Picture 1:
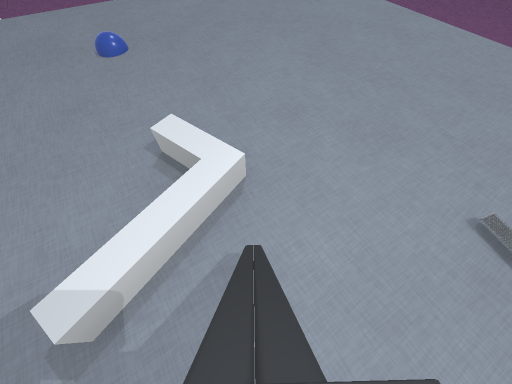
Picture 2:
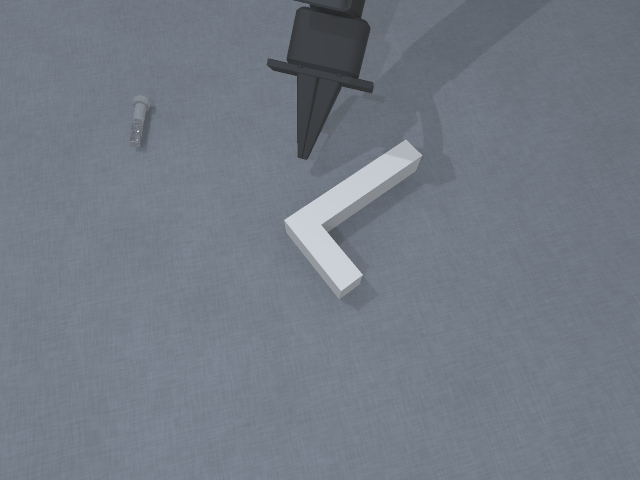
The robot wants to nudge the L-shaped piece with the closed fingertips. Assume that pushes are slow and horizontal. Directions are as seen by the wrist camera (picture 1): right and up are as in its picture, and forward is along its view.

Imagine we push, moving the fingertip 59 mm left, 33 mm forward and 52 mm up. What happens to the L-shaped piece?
It slides, and turns counterclockwise by about 25° (seen from above).
